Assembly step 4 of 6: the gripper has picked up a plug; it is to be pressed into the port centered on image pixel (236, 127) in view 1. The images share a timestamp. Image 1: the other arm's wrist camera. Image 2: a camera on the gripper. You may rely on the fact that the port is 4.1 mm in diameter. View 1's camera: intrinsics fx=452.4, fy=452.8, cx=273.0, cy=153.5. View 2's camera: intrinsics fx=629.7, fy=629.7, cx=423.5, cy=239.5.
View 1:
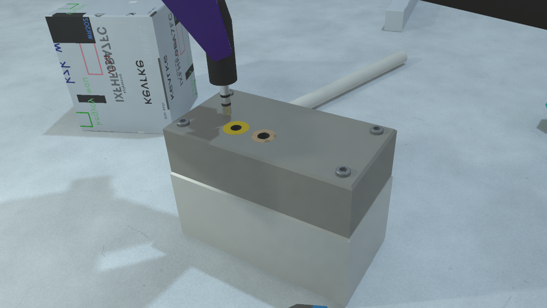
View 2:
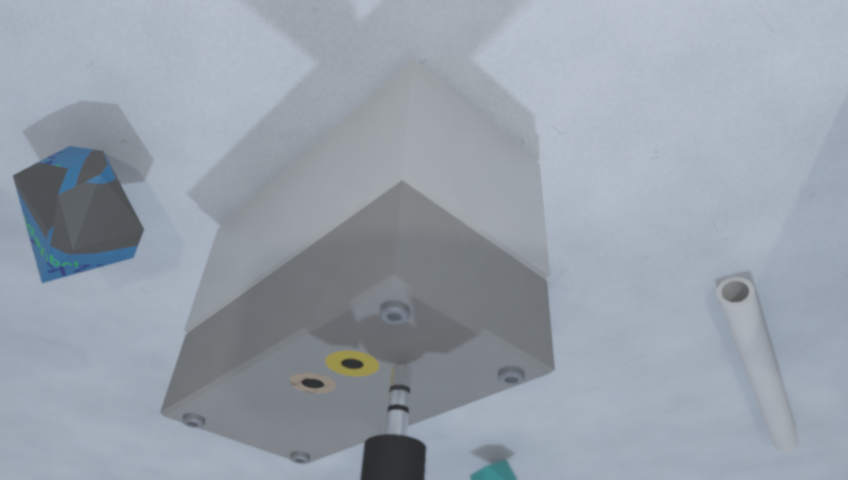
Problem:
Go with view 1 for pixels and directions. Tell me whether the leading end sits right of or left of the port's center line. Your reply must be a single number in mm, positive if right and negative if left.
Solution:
-2.7
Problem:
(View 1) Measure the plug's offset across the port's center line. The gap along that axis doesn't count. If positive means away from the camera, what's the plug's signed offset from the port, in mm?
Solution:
+8.7 mm
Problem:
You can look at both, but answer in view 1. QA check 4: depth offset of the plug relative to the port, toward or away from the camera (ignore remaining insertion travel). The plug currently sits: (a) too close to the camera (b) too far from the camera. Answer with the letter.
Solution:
b
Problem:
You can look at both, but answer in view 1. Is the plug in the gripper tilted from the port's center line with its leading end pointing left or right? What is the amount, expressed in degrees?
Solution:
0°
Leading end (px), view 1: x=227, y=114
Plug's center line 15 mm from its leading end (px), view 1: x=223, y=77
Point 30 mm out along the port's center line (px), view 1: x=227, y=47
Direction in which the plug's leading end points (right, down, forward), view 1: [0.04, 0.83, 0.56]
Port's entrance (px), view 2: x=352, y=363
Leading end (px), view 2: x=401, y=366
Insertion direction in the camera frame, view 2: [0.05, -0.78, 0.63]
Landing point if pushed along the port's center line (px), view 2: x=402, y=360
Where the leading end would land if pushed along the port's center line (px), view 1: x=227, y=117
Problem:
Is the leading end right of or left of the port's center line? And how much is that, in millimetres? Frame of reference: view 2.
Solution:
8.6 mm right
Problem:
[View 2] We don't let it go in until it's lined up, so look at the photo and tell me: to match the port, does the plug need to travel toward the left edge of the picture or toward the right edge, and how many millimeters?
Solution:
Toward the left edge, 8.6 mm
